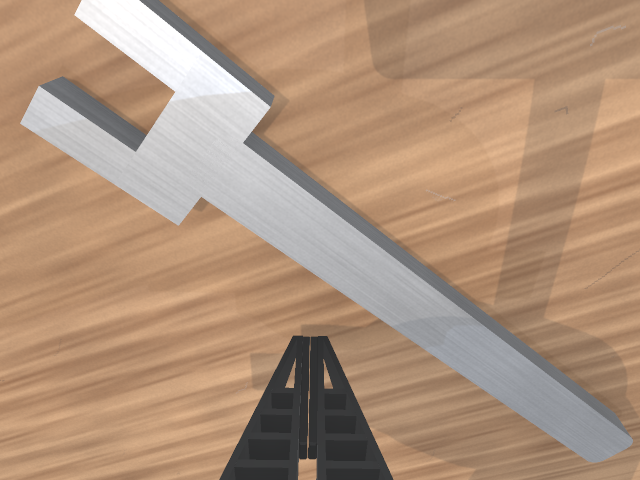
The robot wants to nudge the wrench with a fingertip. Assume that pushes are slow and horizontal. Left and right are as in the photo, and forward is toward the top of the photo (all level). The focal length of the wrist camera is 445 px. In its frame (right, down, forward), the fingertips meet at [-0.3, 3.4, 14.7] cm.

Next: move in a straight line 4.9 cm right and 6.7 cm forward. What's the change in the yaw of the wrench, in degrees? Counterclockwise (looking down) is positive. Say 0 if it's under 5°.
-21

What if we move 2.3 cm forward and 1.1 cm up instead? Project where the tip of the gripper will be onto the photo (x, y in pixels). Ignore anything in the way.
[310, 311]

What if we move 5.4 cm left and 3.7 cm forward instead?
[118, 249]
